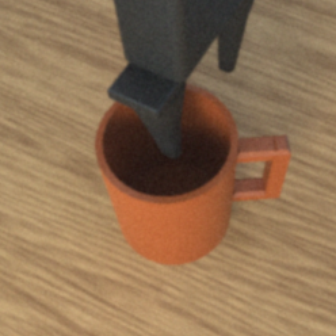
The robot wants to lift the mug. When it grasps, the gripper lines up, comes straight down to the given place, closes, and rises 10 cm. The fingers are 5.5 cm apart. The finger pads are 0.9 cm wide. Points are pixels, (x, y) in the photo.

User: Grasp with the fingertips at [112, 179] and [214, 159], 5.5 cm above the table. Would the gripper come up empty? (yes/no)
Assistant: yes
